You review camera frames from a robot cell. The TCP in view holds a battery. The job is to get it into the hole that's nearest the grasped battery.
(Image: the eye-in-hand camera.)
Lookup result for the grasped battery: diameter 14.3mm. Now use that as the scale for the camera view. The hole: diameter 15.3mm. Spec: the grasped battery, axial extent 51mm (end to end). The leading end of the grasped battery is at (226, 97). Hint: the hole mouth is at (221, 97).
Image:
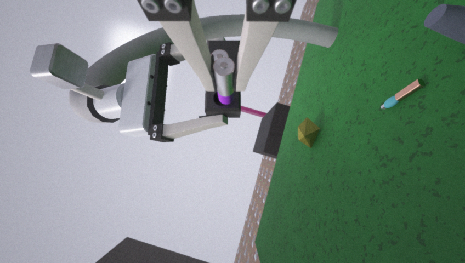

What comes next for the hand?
Shift the battery 4.4 mm left and 0.9 mm to the far side. Then guide it straight in.
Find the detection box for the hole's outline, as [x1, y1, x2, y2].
[213, 90, 229, 105]
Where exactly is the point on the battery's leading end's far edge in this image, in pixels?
(225, 90)
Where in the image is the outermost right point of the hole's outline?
(229, 97)
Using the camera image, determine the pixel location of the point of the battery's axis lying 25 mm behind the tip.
(225, 84)
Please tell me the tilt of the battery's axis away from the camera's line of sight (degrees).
24°
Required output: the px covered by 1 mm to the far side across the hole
1.0
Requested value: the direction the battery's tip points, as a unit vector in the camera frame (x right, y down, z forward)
[0.00, 0.22, 0.98]
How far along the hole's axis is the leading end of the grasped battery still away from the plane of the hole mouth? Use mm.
2.2 mm
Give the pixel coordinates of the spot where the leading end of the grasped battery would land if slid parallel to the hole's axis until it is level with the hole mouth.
(226, 98)
